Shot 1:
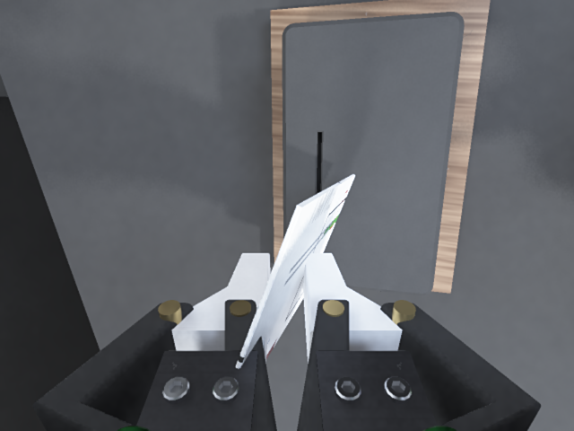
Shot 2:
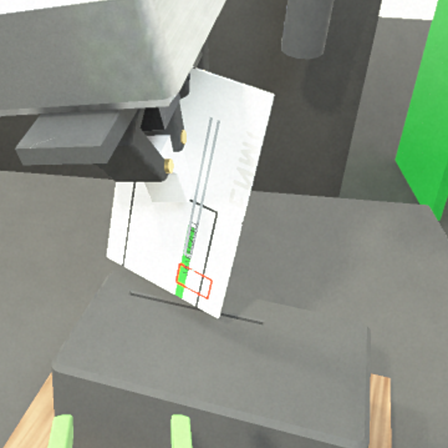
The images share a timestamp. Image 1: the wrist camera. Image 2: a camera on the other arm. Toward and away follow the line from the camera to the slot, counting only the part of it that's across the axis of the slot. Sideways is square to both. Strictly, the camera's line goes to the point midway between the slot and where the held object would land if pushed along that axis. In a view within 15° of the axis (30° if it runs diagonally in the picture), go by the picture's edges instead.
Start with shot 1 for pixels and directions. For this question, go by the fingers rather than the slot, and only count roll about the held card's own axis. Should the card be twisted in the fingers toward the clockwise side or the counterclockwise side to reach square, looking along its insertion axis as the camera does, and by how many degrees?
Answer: the counterclockwise side, 21 degrees

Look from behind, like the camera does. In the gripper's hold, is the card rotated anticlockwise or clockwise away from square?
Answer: It's rotated clockwise by 21 degrees.

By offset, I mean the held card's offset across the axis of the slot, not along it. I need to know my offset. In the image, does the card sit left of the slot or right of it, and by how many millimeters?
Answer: Right of it, 11.8 mm

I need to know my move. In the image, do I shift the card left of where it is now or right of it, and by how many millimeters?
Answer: Left of it, 11.8 mm

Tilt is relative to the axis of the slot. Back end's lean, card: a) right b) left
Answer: b

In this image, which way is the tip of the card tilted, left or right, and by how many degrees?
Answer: Right, 4 degrees

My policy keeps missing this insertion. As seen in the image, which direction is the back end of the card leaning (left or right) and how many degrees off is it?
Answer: Left, 4 degrees

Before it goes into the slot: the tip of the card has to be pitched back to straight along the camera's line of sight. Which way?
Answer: Toward the lens

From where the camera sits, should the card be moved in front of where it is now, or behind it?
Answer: in front

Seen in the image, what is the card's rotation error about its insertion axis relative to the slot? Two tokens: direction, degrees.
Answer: clockwise 19

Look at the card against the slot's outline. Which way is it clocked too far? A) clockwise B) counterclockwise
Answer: A

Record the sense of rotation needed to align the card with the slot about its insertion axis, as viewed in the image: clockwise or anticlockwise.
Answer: anticlockwise
